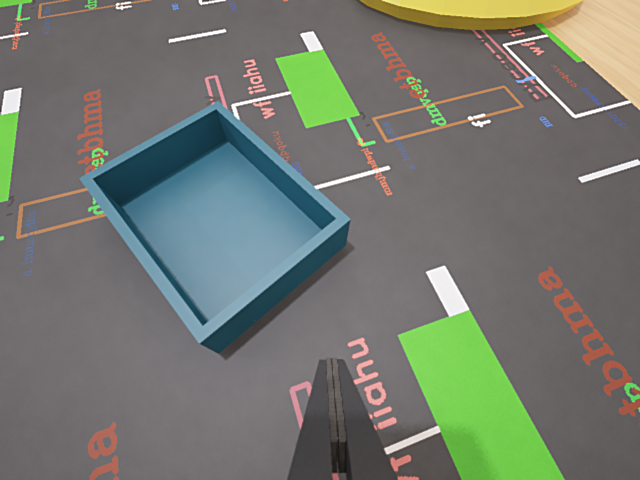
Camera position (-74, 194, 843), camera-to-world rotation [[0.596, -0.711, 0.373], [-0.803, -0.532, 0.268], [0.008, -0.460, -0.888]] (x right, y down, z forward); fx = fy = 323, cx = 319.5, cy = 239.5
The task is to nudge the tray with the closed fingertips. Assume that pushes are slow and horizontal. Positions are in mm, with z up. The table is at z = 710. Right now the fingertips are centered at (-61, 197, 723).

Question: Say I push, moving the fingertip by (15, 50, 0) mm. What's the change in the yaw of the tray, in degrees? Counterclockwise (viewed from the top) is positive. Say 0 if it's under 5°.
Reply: 0

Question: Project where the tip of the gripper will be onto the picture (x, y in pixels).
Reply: (252, 258)

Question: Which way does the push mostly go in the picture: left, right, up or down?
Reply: up

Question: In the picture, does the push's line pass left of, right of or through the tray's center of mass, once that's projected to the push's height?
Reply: Through it
